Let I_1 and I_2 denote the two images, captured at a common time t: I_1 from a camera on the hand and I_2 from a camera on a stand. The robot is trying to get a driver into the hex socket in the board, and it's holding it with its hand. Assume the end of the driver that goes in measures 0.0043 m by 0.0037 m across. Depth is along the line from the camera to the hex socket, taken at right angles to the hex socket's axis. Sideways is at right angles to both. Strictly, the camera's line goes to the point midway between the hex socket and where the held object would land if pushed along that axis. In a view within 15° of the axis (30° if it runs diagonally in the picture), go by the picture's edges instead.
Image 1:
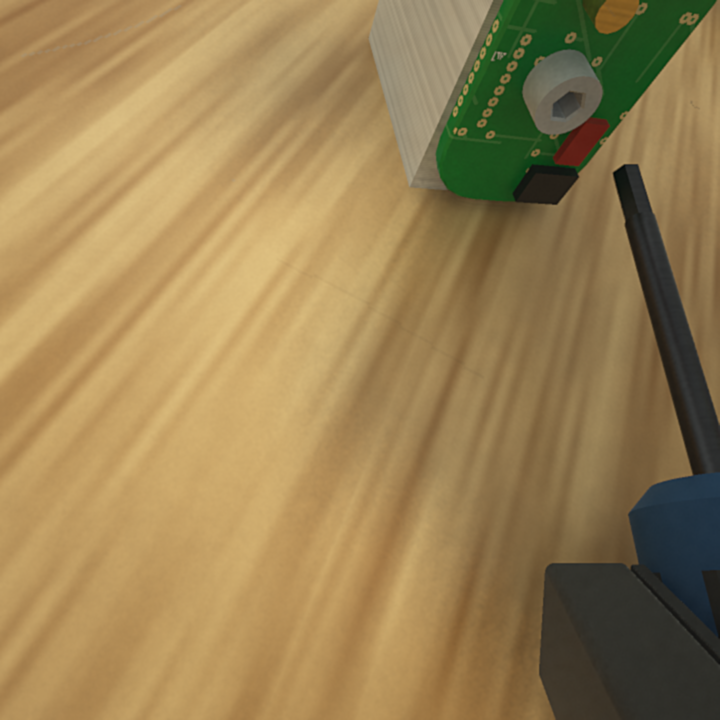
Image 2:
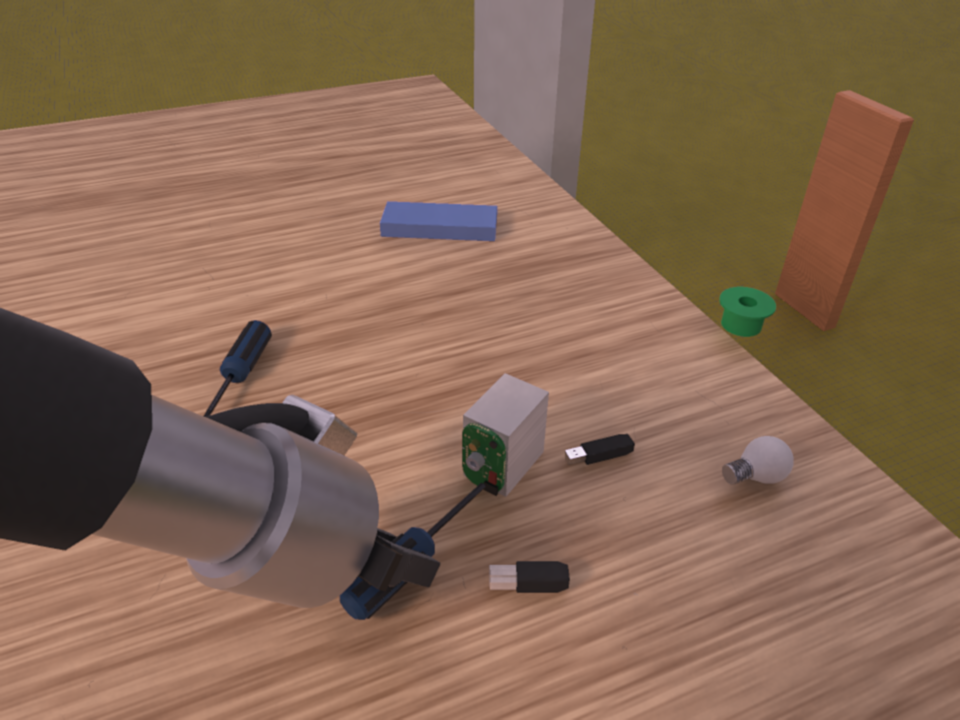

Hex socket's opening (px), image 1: (567, 107)
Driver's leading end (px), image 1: (625, 171)
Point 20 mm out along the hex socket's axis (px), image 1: (618, 206)
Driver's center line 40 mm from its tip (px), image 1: (693, 407)
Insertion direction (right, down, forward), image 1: [-0.15, -0.88, 0.45]
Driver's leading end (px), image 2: (483, 485)
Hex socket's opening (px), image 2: (472, 464)
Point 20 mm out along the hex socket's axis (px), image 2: (454, 484)
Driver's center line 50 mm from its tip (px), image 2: (425, 538)
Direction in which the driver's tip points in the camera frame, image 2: [0.66, -0.52, 0.54]
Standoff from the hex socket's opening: 6.5 mm
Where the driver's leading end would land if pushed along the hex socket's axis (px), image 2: (489, 478)
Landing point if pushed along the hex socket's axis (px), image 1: (610, 143)
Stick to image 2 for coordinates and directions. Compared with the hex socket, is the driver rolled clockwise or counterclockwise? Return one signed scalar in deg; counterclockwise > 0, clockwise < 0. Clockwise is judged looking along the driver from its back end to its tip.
14
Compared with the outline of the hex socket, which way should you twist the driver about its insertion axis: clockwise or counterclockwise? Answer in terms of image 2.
Twist it clockwise.
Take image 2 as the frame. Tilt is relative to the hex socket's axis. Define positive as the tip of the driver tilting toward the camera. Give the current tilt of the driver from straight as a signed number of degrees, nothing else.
7
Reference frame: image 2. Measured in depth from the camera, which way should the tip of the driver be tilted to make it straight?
Away from the camera
